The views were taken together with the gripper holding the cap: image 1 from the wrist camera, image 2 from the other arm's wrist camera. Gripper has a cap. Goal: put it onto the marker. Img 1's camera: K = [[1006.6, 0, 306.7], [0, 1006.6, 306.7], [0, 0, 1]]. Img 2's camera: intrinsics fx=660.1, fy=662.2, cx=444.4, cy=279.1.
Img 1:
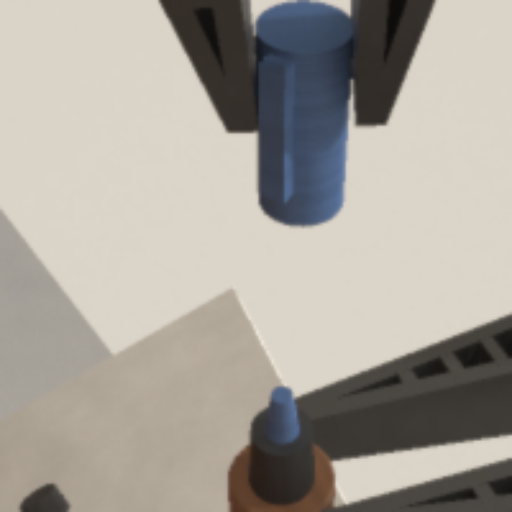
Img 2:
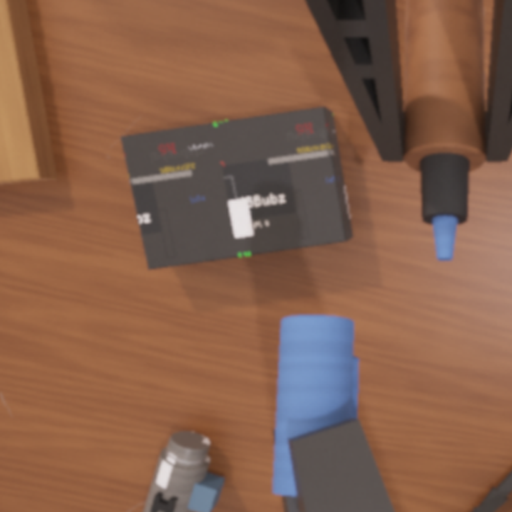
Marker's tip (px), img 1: (282, 394)
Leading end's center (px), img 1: (300, 199)
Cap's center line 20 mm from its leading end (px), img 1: (303, 91)
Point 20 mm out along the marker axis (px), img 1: (282, 300)
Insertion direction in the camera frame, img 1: [-0.02, 0.69, 0.73]
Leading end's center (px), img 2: (318, 320)
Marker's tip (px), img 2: (444, 259)
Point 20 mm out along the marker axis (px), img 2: (444, 355)
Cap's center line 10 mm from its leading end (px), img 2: (315, 374)
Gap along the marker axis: 14.7 mm
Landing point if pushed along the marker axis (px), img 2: (321, 243)
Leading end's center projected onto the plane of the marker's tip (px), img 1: (299, 267)
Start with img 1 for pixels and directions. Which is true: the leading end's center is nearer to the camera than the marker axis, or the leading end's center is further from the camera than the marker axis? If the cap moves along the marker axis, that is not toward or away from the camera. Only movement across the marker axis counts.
Further
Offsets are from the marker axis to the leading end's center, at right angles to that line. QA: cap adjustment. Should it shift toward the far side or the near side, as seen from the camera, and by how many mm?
Near side, 26.8 mm
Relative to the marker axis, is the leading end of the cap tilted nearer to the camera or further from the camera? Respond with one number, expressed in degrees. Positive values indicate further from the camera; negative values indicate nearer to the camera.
0
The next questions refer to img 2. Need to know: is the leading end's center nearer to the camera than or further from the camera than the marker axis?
Nearer
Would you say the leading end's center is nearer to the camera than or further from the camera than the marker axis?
Nearer
